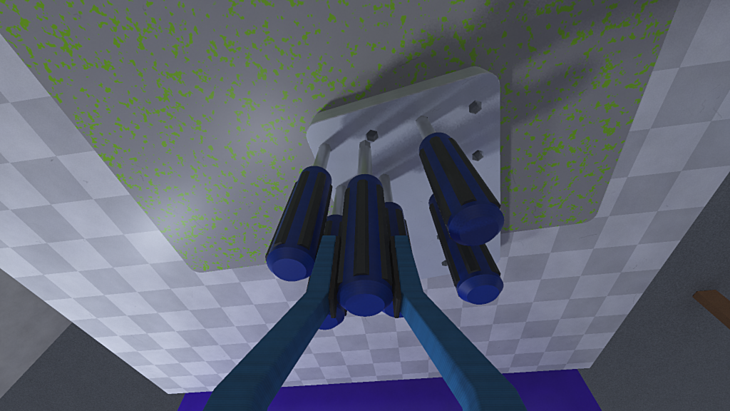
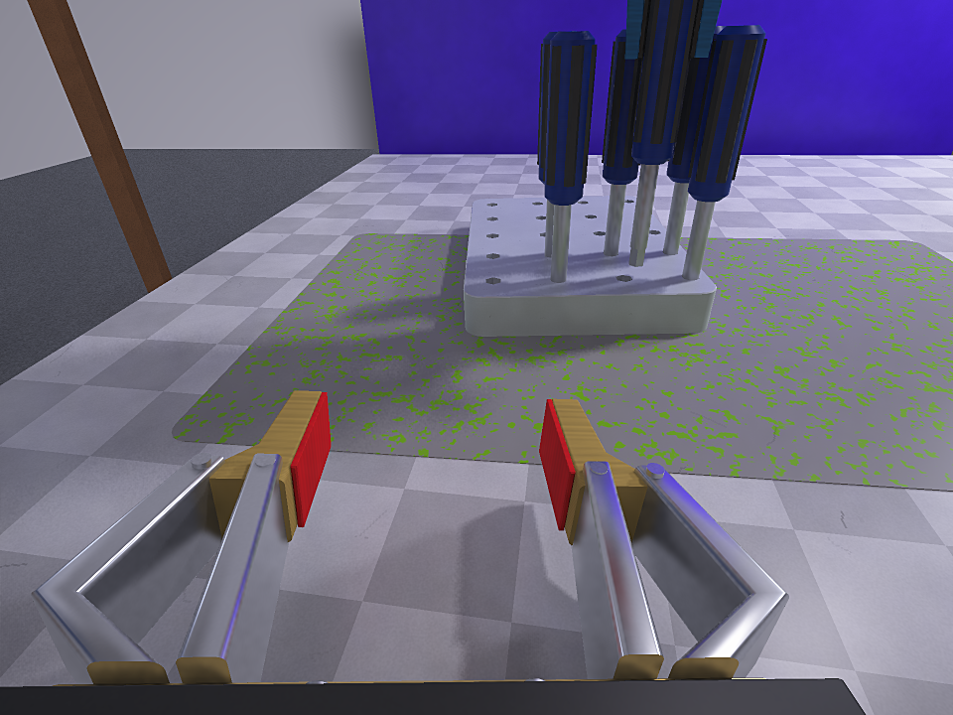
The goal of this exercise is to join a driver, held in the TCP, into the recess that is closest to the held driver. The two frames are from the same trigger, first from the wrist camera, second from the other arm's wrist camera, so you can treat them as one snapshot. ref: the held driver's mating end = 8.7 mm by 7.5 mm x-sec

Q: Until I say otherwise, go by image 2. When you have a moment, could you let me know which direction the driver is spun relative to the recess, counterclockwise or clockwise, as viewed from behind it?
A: Clockwise

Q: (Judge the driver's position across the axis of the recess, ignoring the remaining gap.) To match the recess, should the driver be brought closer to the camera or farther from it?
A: Closer

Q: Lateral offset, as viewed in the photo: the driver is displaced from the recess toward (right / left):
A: Right

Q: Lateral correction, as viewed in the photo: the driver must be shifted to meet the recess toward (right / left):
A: Left

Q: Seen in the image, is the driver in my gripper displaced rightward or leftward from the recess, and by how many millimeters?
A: Rightward, 5 mm

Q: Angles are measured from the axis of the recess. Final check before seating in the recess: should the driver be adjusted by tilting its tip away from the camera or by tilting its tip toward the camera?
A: It should be adjusted by tilting its tip 2° away from the camera.

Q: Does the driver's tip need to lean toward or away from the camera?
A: It needs to lean away from the camera.

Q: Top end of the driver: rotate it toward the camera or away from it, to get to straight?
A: Toward
